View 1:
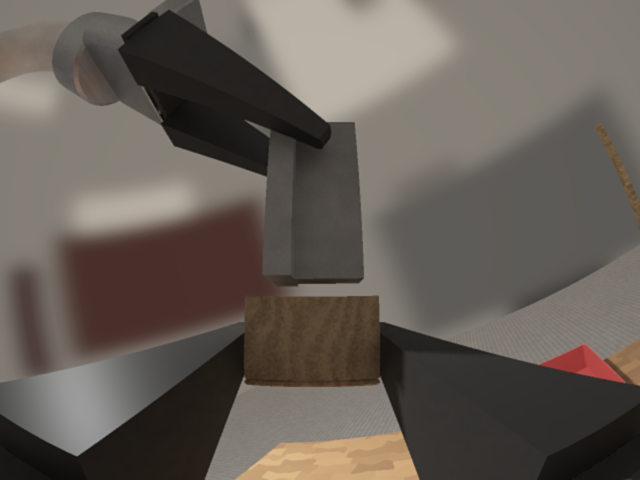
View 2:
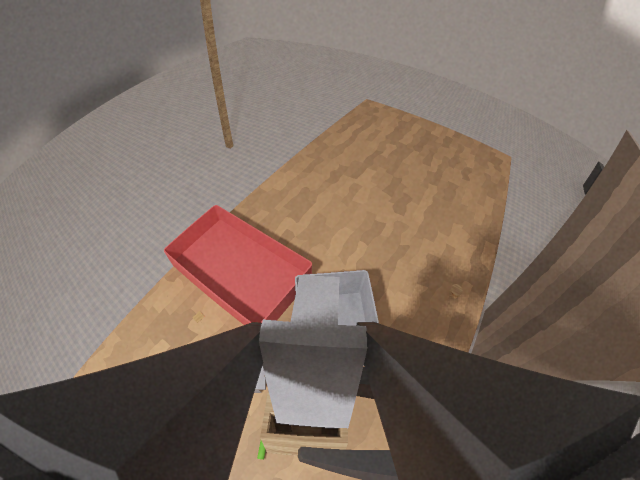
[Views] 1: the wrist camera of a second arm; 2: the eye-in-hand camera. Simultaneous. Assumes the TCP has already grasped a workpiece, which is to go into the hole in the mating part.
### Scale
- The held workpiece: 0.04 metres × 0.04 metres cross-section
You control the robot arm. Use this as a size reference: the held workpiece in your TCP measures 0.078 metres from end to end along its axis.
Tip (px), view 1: (315, 281)
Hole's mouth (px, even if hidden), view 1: (312, 300)
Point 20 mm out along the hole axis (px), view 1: (312, 257)
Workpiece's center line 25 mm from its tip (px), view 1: (315, 227)
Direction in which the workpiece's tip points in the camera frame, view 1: [0.00, 0.97, -0.26]
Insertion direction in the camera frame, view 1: [0.00, 0.97, -0.26]
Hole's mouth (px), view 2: (306, 404)
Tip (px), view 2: (315, 396)
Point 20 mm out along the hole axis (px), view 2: (306, 389)
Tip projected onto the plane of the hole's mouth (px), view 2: (315, 402)
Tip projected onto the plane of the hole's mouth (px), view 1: (316, 299)

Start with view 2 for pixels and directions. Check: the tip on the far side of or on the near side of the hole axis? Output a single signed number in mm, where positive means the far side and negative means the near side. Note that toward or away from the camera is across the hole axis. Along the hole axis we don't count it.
1

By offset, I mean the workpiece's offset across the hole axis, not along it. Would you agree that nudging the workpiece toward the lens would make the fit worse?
No

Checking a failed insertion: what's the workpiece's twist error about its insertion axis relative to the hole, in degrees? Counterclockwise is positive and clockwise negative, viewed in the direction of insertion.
-2°

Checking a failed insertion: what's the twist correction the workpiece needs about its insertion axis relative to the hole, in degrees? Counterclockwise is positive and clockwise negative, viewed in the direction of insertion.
2°

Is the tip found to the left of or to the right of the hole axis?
Right
